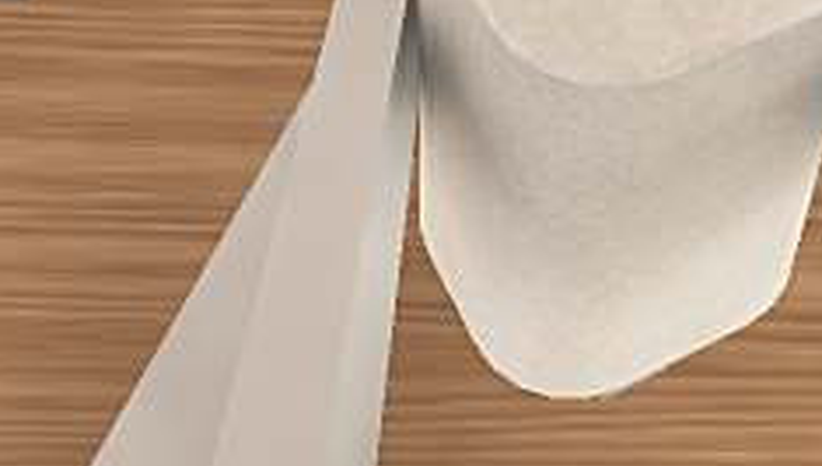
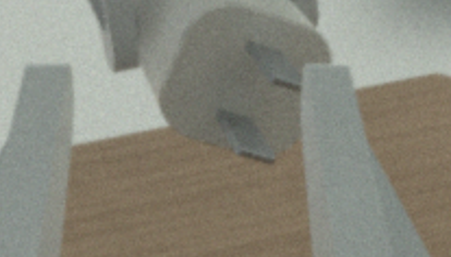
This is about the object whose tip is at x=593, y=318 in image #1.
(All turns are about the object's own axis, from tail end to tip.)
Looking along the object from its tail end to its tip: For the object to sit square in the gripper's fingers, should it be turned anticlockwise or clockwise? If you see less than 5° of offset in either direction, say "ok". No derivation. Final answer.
clockwise
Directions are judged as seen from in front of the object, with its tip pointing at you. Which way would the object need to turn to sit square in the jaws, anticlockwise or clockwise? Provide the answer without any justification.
anticlockwise
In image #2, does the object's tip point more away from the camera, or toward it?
toward
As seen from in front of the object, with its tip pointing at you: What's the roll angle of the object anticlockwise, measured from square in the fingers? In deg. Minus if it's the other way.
-29
